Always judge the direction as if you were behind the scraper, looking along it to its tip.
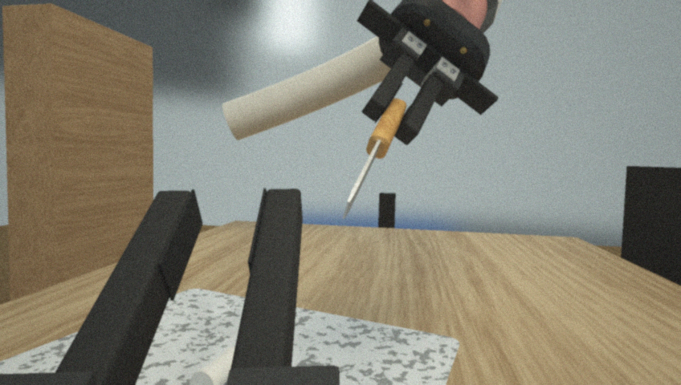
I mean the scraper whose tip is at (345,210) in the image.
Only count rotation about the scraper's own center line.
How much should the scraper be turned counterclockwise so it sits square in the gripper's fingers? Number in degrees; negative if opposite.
19
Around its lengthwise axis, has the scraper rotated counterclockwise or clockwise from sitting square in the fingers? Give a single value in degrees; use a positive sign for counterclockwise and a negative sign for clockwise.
-19
